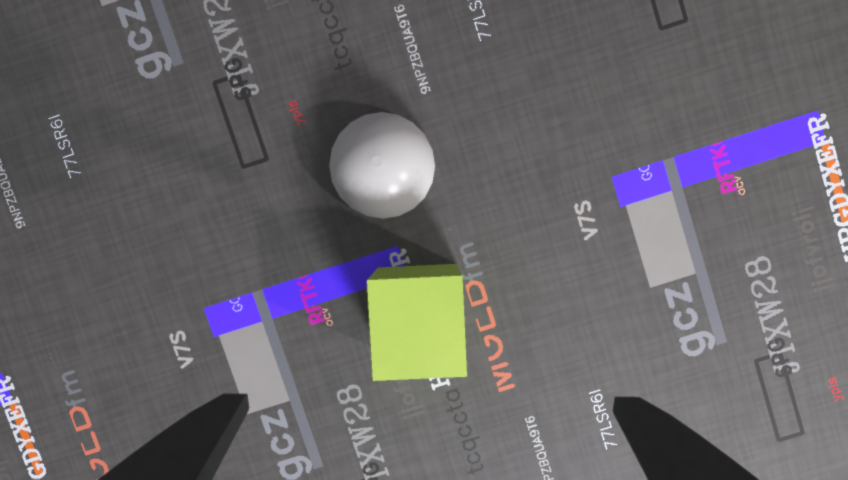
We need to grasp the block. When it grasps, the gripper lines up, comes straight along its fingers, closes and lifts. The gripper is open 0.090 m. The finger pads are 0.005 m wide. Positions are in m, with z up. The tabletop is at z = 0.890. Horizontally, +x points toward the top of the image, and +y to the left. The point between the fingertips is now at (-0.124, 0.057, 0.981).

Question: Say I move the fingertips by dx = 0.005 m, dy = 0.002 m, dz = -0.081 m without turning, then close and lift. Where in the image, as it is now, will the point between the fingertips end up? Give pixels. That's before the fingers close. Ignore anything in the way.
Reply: (425, 310)

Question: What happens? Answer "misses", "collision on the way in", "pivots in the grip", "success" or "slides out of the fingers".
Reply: success

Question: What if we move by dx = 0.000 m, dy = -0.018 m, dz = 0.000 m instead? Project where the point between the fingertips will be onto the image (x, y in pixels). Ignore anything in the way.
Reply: (505, 402)

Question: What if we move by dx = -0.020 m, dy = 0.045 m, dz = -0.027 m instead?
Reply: (281, 431)
